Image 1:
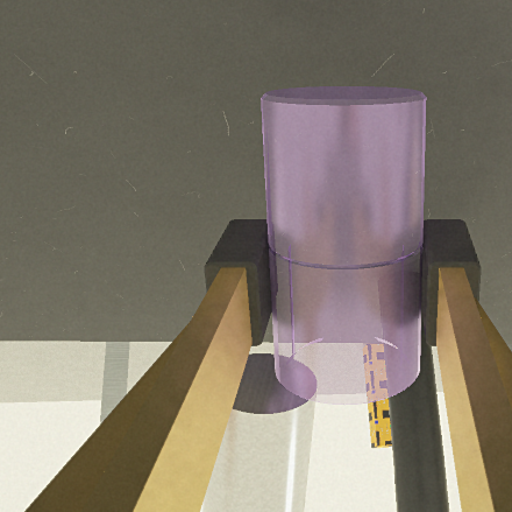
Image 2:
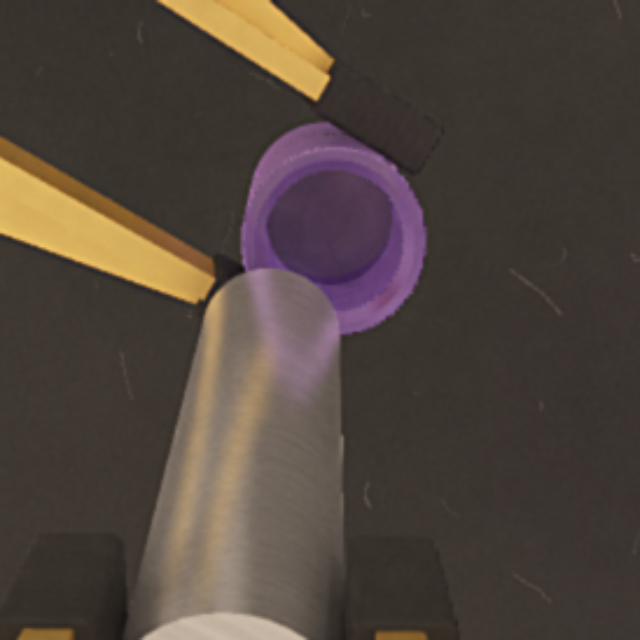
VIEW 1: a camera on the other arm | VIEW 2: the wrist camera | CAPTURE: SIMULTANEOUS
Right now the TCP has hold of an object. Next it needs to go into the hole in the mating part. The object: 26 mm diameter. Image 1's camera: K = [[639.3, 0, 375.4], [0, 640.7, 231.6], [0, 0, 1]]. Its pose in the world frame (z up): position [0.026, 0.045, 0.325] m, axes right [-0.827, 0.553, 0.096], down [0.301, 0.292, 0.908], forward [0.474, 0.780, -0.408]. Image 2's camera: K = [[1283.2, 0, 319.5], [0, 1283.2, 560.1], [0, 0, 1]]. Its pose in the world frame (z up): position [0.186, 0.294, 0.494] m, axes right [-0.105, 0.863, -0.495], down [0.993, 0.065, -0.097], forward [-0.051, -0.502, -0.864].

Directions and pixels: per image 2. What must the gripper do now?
Swing the object's tail end 7° up in the image, pivoting on its tip. Move the object 12 mm right and 16 mm up in the image. Then slide it straight in.

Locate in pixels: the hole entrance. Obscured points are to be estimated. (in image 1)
[348, 366]

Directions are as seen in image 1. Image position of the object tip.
[263, 381]

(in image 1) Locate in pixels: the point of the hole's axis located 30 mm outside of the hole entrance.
[349, 471]

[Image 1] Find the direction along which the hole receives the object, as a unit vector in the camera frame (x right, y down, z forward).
[0.00, -0.96, -0.29]

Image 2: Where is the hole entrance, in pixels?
[334, 244]

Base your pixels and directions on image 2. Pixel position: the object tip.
[271, 335]

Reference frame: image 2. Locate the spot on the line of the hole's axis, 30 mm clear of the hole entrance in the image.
[340, 272]

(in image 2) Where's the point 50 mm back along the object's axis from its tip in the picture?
[258, 445]

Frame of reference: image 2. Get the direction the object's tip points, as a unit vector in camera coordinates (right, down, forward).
[0.01, -0.50, 0.87]

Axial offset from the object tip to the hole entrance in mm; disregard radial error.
3 mm

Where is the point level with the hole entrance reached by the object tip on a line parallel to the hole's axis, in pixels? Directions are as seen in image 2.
[271, 331]

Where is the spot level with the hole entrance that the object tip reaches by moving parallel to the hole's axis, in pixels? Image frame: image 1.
[262, 369]

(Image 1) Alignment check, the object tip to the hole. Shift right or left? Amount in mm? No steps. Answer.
right, 20 mm

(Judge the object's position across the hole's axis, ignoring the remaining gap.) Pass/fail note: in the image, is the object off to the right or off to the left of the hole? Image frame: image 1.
Off to the left
